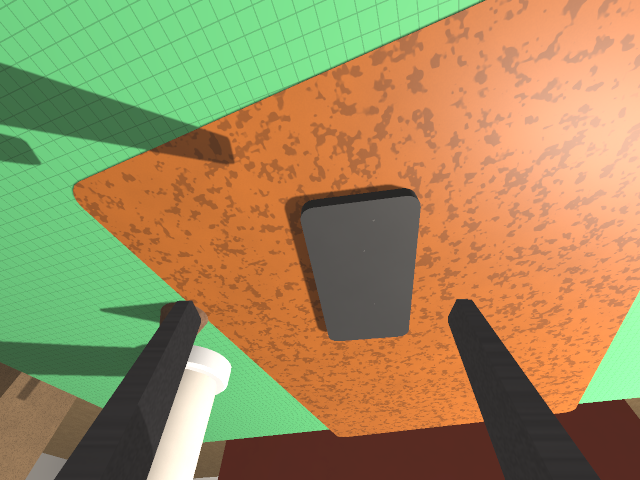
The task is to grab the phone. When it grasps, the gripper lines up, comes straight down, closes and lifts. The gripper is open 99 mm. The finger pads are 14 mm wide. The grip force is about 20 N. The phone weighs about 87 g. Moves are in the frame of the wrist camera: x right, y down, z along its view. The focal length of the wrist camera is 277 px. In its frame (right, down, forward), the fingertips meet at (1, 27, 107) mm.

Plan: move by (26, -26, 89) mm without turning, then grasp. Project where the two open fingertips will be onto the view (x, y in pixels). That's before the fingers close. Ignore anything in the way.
(288, 241) and (428, 240)

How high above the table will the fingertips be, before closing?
2 mm

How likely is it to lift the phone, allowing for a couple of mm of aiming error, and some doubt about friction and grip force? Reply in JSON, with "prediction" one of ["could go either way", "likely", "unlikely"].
{"prediction": "likely"}
